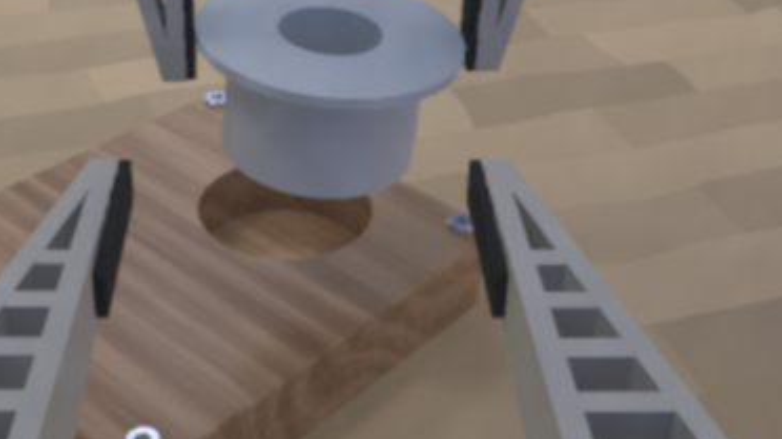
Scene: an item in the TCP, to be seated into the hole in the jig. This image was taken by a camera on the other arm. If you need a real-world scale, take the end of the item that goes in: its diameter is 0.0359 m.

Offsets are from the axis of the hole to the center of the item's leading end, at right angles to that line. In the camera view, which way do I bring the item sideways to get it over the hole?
To the left
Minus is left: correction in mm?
-6.1 mm
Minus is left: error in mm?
6.1 mm
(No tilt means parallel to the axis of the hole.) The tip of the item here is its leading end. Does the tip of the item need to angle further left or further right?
Further right
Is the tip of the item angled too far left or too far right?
Too far left
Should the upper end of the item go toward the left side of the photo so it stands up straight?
Yes
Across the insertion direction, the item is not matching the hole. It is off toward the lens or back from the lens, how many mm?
Toward the lens, 19.3 mm.
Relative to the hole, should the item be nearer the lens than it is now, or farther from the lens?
Farther
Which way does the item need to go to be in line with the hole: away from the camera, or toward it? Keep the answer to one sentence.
It needs to go away from the camera.
